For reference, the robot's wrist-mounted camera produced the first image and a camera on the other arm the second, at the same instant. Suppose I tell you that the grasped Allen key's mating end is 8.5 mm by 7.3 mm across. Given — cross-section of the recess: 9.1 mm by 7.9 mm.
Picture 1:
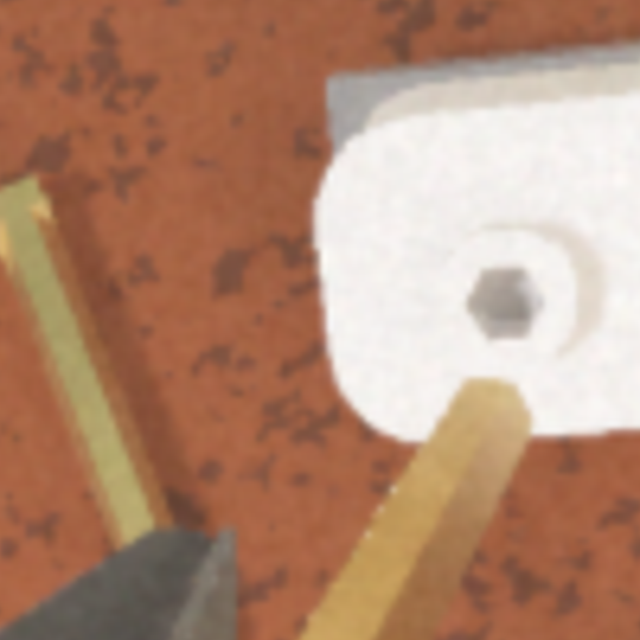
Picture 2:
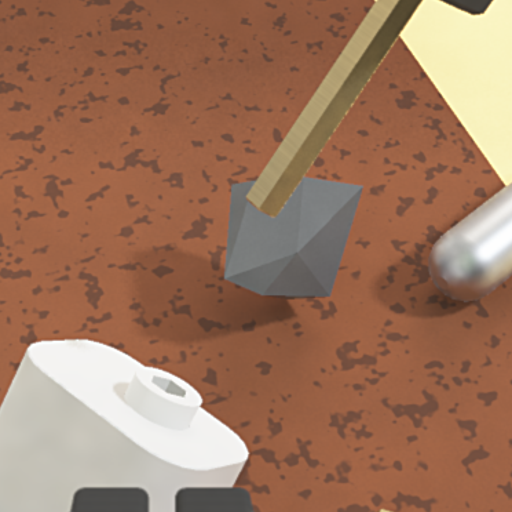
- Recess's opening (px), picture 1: (505, 303)
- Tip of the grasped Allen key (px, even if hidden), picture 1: (488, 417)
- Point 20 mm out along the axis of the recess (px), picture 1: (498, 345)
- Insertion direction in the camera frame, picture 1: [0.09, -0.43, 0.90]
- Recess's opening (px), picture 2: (168, 386)
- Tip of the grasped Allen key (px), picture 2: (261, 207)
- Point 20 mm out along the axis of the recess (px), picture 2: (209, 305)
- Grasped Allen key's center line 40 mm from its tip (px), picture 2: (372, 41)
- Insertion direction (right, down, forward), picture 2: [-0.42, 0.86, 0.27]
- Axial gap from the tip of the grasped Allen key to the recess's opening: 43 mm
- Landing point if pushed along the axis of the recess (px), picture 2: (171, 386)
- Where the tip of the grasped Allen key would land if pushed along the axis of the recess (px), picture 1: (505, 312)
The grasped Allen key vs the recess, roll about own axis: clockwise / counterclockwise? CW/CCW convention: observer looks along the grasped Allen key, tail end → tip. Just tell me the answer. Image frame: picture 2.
Clockwise
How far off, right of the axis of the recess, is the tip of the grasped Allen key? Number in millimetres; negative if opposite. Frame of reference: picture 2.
1
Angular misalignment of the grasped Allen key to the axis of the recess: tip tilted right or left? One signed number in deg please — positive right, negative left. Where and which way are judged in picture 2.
-7
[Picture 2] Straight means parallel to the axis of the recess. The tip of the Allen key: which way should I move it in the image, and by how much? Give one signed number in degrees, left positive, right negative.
-7°
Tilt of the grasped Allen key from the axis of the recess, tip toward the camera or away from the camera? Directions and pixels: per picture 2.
Away
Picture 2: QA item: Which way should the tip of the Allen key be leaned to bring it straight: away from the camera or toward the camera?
The tip should be leaned 2° toward the camera.
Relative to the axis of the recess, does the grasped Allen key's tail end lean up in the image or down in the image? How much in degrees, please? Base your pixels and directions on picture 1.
Down, 2°
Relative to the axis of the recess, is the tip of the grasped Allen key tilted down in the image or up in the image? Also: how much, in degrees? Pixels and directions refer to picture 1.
Up, 2°
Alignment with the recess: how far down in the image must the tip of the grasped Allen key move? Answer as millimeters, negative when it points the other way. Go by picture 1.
-1
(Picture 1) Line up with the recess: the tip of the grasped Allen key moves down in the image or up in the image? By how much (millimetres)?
Up, 1 mm
